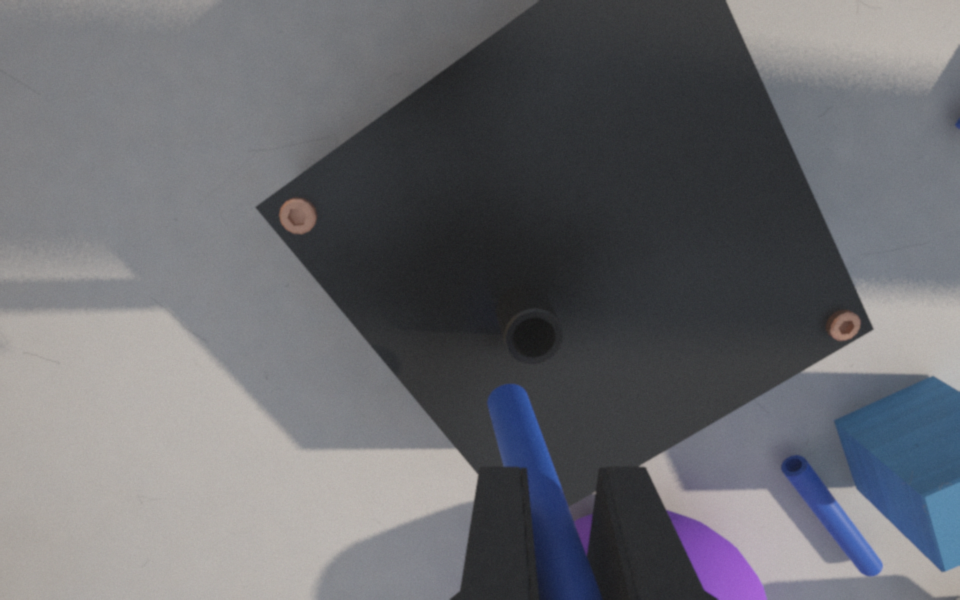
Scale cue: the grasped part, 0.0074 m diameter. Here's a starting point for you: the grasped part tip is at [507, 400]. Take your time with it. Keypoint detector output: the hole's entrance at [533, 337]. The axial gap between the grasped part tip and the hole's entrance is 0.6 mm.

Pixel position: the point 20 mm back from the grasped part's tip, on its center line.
[532, 479]

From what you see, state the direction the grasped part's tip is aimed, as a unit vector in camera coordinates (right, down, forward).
[-0.15, -0.45, 0.88]

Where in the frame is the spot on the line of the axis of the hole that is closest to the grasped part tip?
[534, 339]

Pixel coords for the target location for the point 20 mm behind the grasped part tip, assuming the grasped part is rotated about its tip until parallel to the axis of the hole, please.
[523, 468]

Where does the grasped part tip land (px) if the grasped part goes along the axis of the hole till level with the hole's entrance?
[507, 399]

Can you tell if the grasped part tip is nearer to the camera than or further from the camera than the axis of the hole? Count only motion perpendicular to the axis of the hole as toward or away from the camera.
further

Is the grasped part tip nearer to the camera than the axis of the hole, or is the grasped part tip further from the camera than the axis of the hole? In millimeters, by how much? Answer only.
10.3 mm further

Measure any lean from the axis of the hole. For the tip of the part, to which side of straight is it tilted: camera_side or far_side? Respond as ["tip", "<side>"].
["tip", "camera_side"]

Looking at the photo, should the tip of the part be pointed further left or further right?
It should be pointed further right.

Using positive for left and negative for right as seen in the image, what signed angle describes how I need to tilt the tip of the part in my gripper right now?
-2.4°
